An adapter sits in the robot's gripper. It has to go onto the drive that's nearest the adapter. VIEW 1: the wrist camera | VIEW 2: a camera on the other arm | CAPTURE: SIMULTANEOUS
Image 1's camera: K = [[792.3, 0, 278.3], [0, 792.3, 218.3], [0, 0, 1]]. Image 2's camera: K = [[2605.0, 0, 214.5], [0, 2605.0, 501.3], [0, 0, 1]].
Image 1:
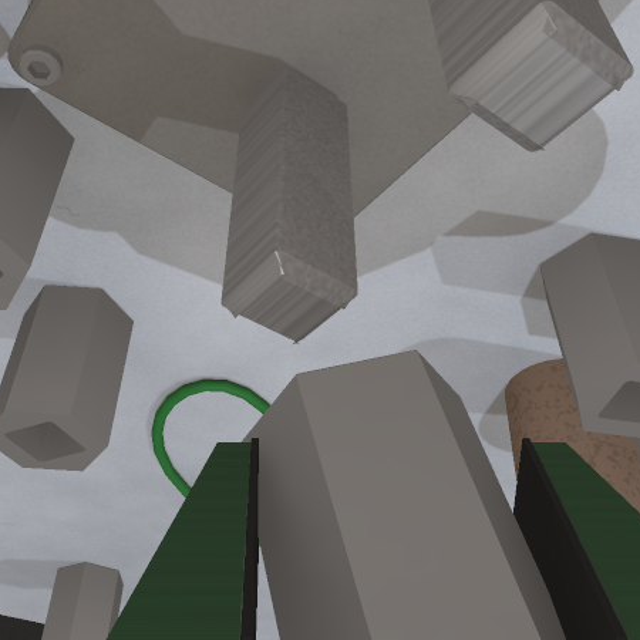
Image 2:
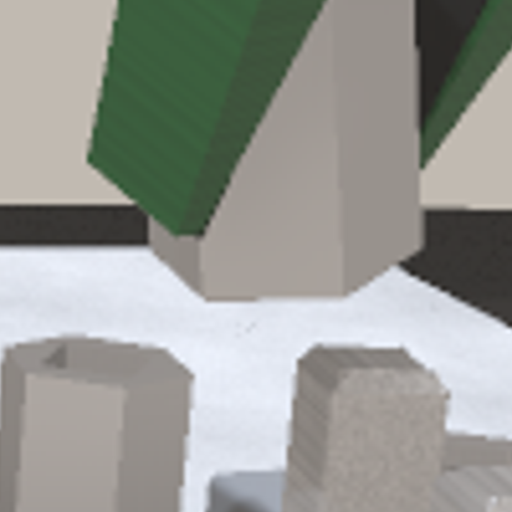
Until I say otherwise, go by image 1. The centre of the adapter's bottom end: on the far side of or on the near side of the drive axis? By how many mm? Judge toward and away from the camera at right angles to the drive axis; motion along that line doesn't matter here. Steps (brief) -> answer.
Image 1: leading end at [351, 418], drive at [288, 310]
Image 2: leading end at [285, 252], drive at [374, 358]
Let g be the gap along the axis, d the offset away from image 1's camera, and s the offset to the right in image 1
s ≈ 7.4 mm
In image 1 it looks 12.5 mm out along the axis: 0.77 g + 0.64 d - 0.03 s = 12.5
In image 2 it looks -10.1 mm across the axis (right is positive): -0.86 d - 0.51 s = -10.1
Solving: g = 10.4 mm, d = 7.4 mm
=> Far side, 7.4 mm
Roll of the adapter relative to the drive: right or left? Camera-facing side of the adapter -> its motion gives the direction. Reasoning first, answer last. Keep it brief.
Across its leading end, its midline runs from [265, 408] to [427, 426]
Matched to the drive, that would run from [272, 401] to [420, 433]
So it's rolled about 7° left
=> Left
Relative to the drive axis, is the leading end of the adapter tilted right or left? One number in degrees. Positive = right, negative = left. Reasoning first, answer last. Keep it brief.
Leading end at [351, 418]
20 mm back along its center line: [407, 588]
If it were straight, that would be at [358, 592]
The difference has a component of 49.5 px right
At about 9.98 px/mm, that's 49.5 / 9.98 = 5.0 mm
Its rear end leans asin(5.0 / 20) = 14° that way, so its leading end points left
=> -14
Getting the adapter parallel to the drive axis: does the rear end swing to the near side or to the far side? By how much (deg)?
Near side, 1°
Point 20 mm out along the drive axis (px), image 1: [284, 460]
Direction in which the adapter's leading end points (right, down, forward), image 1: [-0.22, -0.68, 0.70]
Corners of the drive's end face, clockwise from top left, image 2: [310, 343], [405, 345], [440, 373], [342, 371]
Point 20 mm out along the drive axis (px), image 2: [397, 164]
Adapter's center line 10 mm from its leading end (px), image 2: [280, 158]
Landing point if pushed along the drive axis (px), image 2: [274, 353]
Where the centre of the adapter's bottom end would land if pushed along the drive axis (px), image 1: [348, 347]
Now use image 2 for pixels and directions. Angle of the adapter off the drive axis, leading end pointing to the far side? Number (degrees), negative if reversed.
12
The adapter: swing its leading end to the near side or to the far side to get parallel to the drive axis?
Near side
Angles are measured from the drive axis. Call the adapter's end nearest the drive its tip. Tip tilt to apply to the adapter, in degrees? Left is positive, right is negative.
+9°
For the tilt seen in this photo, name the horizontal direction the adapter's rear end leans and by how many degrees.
Left, 9°
